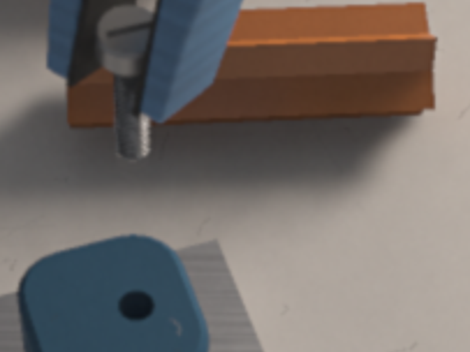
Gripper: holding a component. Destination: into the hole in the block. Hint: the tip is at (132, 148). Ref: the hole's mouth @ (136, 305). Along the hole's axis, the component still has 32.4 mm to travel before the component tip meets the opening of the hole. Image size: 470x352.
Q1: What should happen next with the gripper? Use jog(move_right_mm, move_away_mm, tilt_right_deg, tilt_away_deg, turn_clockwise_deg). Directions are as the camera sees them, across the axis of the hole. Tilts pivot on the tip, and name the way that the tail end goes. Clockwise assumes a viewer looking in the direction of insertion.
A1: jog(0.0, 0.0, 0, 0, 0)
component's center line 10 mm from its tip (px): (131, 90)
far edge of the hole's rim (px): (135, 290)
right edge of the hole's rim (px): (154, 305)
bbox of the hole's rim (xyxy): [117, 290, 154, 321]
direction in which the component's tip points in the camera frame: [0.01, 0.56, 0.83]
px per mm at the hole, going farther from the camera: 6.4
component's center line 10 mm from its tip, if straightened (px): (131, 90)
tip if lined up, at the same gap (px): (132, 148)
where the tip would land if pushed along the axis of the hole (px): (136, 305)
